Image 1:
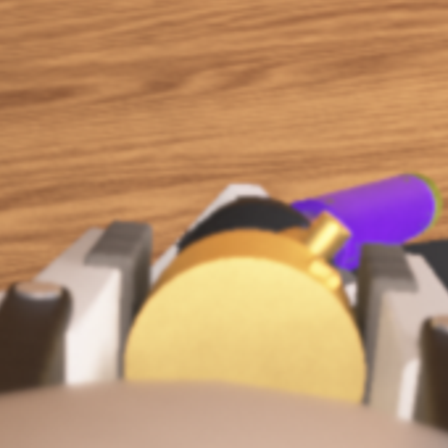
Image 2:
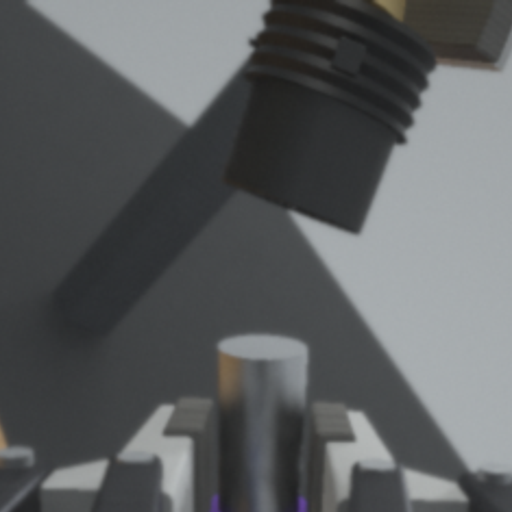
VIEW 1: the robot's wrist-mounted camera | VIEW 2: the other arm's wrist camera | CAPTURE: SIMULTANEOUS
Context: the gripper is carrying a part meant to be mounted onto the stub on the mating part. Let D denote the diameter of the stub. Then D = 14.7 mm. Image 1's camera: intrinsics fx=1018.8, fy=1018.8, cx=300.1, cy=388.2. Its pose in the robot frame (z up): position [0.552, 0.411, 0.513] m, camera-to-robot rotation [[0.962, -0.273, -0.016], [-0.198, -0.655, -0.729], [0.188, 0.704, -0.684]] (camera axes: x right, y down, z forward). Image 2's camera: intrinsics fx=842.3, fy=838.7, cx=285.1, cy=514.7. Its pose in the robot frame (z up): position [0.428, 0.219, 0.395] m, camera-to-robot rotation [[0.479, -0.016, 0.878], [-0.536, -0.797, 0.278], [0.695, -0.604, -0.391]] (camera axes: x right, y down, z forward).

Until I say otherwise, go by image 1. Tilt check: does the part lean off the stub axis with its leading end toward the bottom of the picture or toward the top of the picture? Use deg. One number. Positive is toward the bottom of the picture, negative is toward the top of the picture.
-13
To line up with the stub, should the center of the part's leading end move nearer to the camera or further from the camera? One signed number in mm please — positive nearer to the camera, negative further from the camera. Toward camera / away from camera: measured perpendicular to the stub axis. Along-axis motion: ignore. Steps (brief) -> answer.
Image 1: leading end at [256, 263], stub at [260, 261]
Image 2: leading end at [290, 208], stub at [262, 346]
Let g be the gap along the axis, d the offset away from image 1's camera, and s the offset downward in image 1
s ≈ 0.2 mm
In image 1 it looks 0.7 mm out along the axis: 0.38 g + 0.92 d = 0.7
In image 2 it looks 22.0 mm out along the axis: 0.96 g - 0.24 d - 0.12 s = 22.0
Solving: g = 21.0 mm, d = -7.9 mm
Final answer: -7.9
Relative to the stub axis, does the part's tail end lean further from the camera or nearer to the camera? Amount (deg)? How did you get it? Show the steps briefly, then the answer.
Leading end at [256, 263]
50 mm back along its center line: [246, 357]
If it were straight, that would be at [120, 315]
The difference has a component of 91.0 px nearer to the camera
At about 6.74 px/mm, that's 91.0 / 6.74 = 13.5 mm
Its tail end leans asin(13.5 / 50) = 16° that way, so its leading end points further from the camera
Final answer: 16° nearer
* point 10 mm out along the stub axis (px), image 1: [241, 268]
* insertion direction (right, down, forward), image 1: [0.32, -0.25, 0.91]
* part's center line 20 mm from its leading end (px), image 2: [336, 79]
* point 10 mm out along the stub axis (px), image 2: [264, 285]
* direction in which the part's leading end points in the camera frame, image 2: [-0.35, 0.89, 0.29]
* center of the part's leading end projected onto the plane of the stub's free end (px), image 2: [285, 336]
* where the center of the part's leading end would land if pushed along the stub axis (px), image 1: [295, 248]
